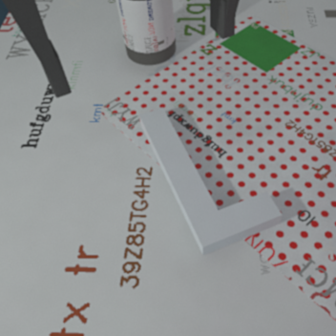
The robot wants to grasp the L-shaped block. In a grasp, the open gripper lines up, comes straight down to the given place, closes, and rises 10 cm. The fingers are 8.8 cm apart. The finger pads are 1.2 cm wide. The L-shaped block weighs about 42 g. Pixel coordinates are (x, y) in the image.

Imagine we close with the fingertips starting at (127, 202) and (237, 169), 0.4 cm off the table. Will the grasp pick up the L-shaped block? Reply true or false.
true
